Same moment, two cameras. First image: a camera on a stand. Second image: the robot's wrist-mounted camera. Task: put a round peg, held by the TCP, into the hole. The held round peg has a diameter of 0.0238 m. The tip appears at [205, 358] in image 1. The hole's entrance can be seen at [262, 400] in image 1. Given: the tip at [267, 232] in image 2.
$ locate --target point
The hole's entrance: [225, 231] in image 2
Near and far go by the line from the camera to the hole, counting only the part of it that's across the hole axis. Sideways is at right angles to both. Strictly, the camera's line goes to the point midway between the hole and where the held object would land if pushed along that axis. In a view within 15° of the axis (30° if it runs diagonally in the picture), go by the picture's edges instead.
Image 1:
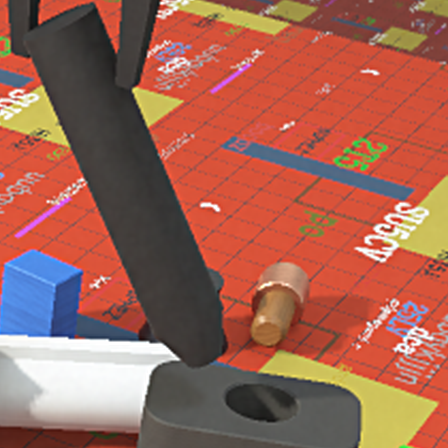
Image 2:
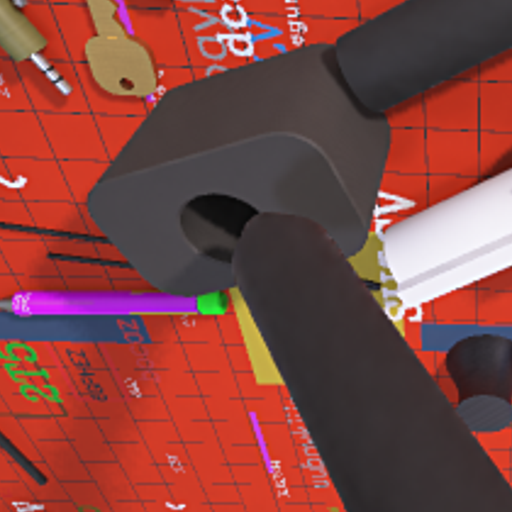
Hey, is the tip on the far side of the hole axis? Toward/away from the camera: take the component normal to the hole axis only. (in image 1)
no
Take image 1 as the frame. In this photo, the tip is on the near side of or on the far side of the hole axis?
near side
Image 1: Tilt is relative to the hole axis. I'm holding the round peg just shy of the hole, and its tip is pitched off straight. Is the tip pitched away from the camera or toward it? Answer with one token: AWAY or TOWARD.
TOWARD
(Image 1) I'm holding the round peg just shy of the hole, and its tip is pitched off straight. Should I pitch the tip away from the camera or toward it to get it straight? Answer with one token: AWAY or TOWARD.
AWAY
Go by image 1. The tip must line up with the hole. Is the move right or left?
right
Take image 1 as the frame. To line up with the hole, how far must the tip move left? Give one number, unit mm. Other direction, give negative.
-20
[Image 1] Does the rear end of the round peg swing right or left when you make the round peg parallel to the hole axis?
right
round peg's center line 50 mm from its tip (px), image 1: [145, 221]
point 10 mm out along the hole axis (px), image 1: [267, 374]
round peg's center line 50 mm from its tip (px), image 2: [336, 347]
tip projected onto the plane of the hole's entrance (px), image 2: [282, 196]
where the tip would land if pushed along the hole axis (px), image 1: [197, 399]
